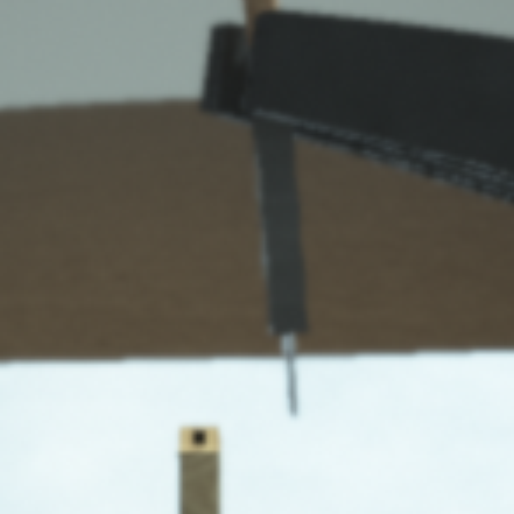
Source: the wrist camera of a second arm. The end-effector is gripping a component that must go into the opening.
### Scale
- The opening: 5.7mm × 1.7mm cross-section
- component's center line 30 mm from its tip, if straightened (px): x=298, y=156
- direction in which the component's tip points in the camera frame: [0.09, 0.98, 0.15]
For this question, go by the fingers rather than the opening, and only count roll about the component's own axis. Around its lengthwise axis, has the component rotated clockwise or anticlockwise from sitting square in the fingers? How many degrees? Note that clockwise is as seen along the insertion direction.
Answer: Can't tell exactly from this view: somewhere between 38.0° clockwise and 1.0° anticlockwise. A closer look or another angle would help.
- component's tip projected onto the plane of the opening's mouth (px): x=293, y=436
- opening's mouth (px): x=199, y=437
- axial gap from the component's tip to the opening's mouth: 3.1 mm
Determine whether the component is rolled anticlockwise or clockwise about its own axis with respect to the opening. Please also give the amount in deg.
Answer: Can't tell exactly from this view: probably between 12.0° clockwise and 27.0° anticlockwise. A closer look or another angle would help.
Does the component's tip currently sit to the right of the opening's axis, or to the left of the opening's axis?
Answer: right
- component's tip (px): x=293, y=412
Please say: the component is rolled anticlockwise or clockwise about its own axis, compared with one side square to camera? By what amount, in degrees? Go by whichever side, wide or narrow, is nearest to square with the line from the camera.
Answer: Unclear from this view: somewhere between 24.0° clockwise and 15.0° anticlockwise. I'd look again from closer, or from another side.
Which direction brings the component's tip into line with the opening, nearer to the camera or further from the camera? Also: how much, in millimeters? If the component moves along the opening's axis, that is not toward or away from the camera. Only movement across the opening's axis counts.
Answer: nearer, 0.7 mm
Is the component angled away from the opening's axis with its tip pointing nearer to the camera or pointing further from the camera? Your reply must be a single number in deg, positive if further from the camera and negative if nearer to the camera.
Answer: -2.8
